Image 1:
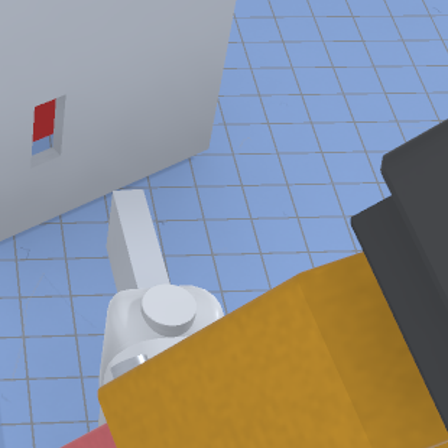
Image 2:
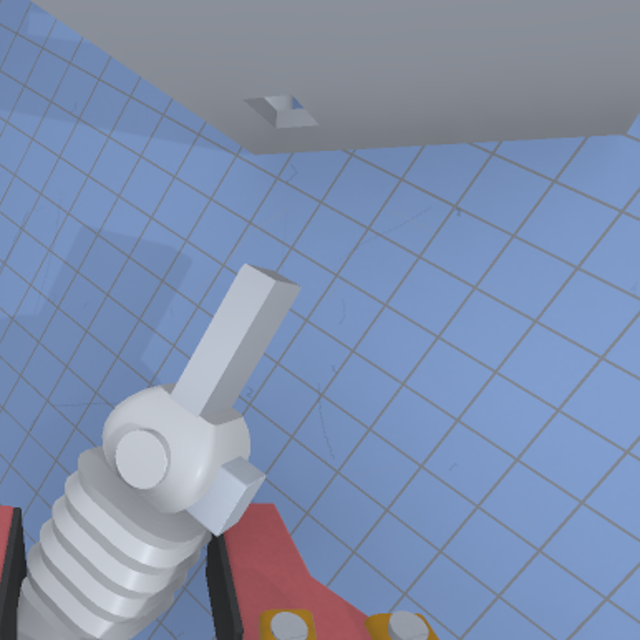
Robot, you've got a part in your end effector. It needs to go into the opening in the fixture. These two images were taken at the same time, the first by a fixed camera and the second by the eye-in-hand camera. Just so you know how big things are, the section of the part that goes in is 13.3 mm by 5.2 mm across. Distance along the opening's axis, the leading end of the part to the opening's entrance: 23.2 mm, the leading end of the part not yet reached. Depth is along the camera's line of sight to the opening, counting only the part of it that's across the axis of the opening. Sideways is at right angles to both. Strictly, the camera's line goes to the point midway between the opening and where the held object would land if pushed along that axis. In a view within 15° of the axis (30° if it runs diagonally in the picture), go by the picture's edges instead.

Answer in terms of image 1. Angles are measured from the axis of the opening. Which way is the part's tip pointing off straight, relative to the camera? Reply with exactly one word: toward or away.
away

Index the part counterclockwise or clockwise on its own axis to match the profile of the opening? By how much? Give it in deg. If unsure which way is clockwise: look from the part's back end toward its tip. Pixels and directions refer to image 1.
0°

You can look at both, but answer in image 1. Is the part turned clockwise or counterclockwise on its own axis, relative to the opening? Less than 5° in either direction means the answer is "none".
none

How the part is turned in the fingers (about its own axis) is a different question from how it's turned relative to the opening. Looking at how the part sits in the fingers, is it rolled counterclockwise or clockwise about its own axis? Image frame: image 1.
counterclockwise

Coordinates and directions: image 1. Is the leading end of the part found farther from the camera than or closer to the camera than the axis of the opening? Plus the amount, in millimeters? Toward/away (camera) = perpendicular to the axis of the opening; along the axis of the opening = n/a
1.4 mm farther

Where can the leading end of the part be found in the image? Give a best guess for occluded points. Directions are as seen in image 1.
[123, 216]

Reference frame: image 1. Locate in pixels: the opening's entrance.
[48, 132]

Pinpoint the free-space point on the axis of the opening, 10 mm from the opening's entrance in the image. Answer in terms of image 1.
[79, 164]

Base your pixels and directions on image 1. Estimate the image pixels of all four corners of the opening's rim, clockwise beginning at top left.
[34, 106], [65, 94], [60, 155], [30, 168]

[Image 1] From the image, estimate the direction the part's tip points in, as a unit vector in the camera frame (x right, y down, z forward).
[-0.14, -0.68, 0.72]

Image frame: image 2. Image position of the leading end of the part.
[274, 275]

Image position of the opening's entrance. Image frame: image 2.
[283, 112]

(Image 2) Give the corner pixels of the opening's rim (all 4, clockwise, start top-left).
[242, 99], [291, 94], [319, 125], [275, 128]

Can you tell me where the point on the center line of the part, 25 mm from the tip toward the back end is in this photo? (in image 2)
[193, 416]

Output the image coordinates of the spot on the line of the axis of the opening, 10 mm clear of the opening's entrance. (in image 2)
[277, 182]

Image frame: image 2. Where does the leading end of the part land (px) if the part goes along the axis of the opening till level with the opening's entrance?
[286, 116]

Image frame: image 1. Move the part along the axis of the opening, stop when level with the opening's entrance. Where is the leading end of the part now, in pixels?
[47, 139]
